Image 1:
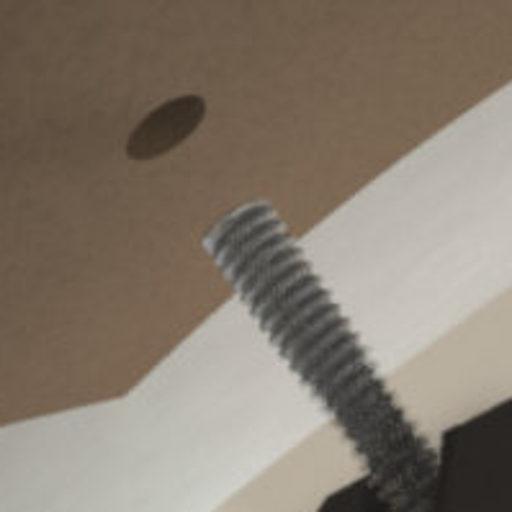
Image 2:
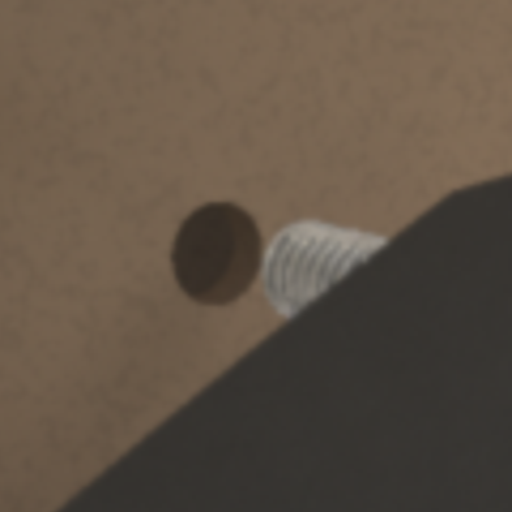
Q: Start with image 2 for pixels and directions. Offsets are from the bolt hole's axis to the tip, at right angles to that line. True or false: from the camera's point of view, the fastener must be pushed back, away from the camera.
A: False
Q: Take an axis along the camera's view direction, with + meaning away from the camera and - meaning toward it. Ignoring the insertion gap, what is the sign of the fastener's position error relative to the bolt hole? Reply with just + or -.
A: +
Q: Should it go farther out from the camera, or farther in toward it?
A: Farther in toward the camera, 1 mm.
